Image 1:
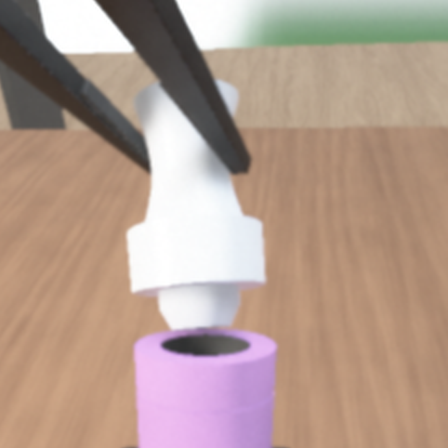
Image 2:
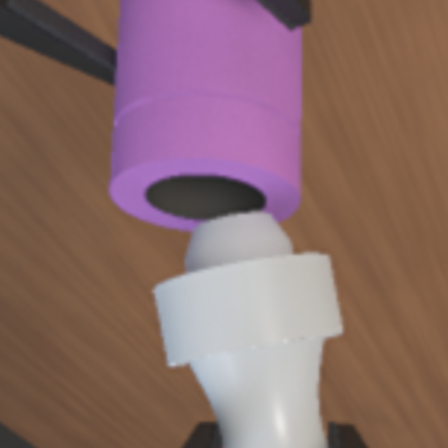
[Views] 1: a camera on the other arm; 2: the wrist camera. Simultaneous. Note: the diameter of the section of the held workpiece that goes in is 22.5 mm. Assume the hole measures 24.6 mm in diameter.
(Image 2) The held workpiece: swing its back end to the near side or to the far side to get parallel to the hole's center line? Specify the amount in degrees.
9 degrees to the near side
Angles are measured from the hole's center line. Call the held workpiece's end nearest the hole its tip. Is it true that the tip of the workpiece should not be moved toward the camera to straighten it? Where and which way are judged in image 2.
Yes
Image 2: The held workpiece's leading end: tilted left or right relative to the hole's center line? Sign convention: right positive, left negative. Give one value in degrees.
-12
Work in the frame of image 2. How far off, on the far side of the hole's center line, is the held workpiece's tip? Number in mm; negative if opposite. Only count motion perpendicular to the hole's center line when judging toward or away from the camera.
5.1
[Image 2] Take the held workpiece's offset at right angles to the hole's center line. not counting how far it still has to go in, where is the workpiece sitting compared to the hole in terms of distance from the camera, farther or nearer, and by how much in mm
farther, 5.1 mm
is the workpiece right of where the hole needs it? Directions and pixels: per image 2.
yes
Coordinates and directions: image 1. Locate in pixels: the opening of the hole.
(205, 344)
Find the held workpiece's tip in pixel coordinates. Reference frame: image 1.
(201, 327)
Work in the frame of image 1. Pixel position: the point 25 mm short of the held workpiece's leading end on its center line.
(195, 236)
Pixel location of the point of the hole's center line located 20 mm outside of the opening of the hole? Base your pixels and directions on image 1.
(205, 268)
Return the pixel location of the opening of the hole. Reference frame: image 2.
(206, 199)
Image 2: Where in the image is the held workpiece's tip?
(232, 223)
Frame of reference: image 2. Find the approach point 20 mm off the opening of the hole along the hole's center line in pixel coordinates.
(203, 296)
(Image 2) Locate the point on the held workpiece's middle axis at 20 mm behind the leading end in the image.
(250, 318)
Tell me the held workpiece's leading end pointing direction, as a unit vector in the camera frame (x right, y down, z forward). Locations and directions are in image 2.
[-0.19, -0.98, -0.01]
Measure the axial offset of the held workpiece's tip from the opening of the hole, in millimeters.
2.9
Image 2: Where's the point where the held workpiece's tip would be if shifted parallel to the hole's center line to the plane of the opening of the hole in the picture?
(232, 210)
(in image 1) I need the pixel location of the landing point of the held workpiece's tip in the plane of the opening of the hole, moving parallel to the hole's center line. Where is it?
(201, 337)
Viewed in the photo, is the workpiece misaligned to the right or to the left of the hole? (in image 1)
Left
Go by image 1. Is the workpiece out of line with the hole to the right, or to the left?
left
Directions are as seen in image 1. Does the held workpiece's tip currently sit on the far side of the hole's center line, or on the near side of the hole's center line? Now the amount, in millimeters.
7.4 mm to the far side
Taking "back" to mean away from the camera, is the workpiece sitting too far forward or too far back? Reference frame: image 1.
too far back
